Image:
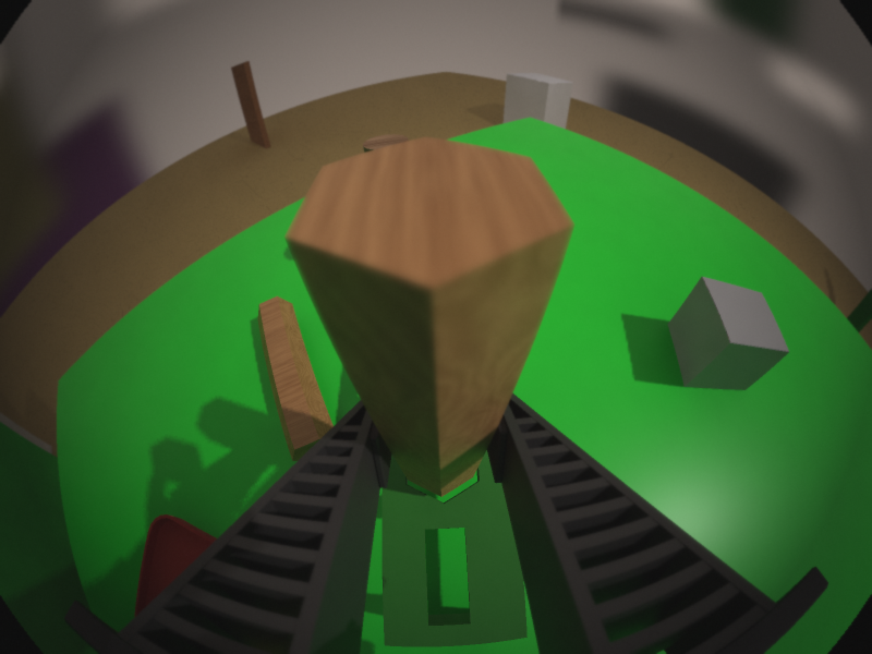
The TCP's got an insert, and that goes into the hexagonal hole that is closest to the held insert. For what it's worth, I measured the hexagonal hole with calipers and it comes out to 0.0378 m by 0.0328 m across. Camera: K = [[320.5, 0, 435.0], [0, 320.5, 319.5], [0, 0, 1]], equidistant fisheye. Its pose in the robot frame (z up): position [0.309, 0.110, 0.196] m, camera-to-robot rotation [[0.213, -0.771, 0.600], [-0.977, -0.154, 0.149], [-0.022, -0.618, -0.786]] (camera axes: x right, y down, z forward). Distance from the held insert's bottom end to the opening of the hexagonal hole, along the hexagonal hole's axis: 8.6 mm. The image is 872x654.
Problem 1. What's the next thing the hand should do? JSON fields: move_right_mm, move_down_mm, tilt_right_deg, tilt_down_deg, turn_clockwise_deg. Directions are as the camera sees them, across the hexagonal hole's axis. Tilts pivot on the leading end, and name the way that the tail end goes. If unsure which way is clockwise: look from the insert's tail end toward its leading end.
{"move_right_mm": 0.8, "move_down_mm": -0.9, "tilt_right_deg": 0, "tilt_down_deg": 0, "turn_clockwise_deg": 0}
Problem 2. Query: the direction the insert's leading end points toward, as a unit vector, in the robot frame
[0.00, 0.00, -1.00]
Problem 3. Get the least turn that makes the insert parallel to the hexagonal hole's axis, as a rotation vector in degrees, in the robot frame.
[0, 0, 0]
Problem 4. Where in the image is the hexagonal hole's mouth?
(441, 463)
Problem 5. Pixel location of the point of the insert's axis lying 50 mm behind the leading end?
(438, 424)
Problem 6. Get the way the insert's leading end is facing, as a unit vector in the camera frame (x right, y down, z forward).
[0.02, 0.62, 0.79]
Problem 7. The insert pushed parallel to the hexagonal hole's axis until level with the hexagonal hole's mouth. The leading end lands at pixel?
(440, 465)
